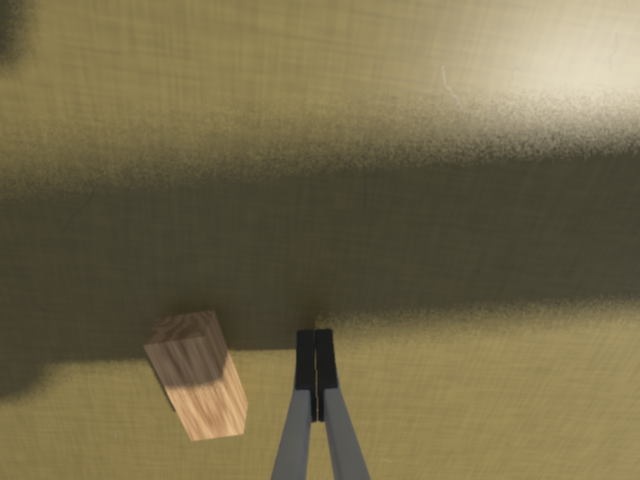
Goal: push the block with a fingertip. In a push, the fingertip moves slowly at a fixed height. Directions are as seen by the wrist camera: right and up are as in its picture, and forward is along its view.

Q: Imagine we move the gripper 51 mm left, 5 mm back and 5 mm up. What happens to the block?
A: It slides, and turns counterclockwise by about 30° (seen from above).
